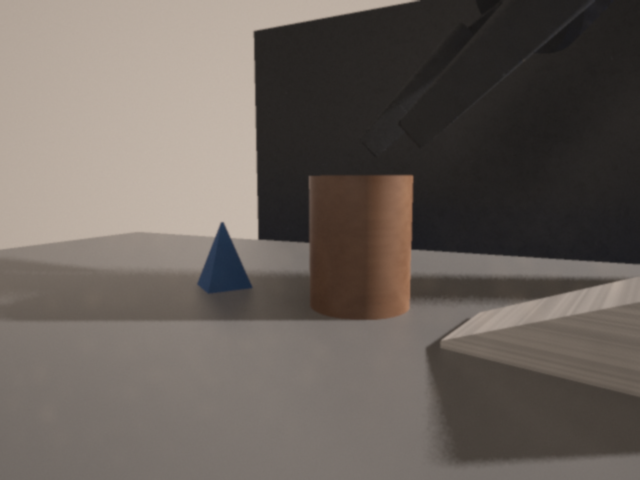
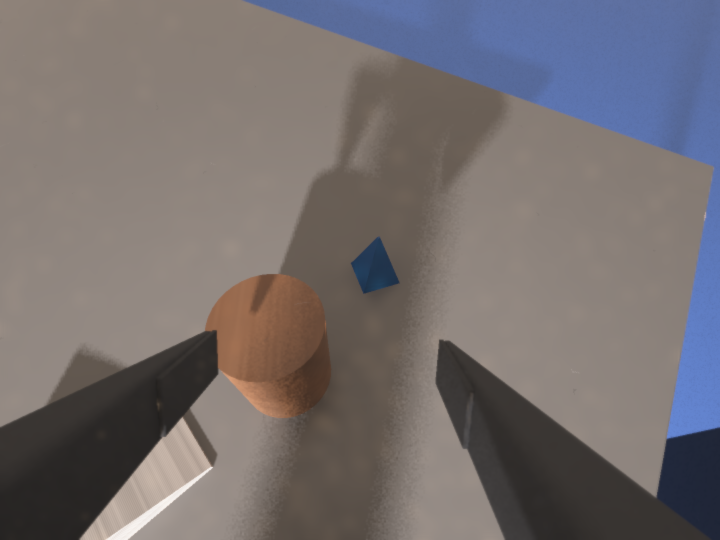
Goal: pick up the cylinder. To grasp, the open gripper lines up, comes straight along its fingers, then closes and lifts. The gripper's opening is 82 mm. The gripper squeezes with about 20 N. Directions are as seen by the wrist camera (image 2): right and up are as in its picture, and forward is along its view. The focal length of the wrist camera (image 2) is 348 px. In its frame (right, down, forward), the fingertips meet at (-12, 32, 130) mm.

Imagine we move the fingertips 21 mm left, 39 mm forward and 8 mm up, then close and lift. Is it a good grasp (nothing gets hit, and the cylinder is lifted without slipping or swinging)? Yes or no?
Yes
